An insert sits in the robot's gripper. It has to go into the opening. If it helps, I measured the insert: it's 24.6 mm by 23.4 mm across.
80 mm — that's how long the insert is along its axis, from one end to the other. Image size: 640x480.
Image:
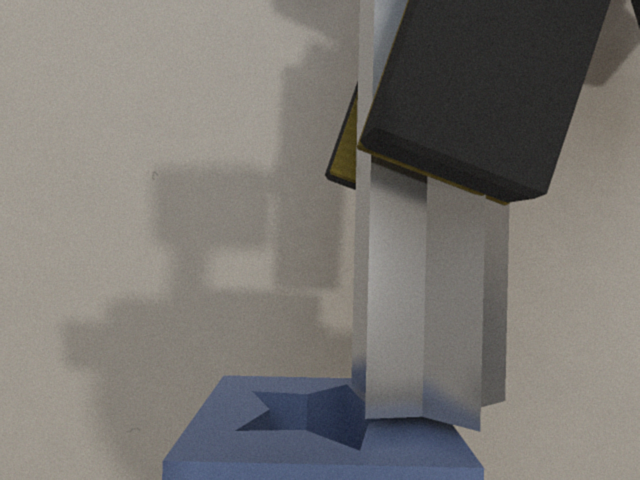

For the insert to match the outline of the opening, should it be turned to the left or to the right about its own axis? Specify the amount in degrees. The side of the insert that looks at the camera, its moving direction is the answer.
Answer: 4 deg left
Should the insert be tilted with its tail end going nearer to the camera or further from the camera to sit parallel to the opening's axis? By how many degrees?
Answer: 0 deg
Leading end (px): (424, 400)
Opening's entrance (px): (322, 410)
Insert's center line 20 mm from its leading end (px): (427, 272)
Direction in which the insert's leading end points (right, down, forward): [-0.02, 1.00, 0.00]
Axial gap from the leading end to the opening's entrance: 2.0 mm
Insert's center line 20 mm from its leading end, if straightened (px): (427, 272)
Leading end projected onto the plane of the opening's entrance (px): (424, 413)
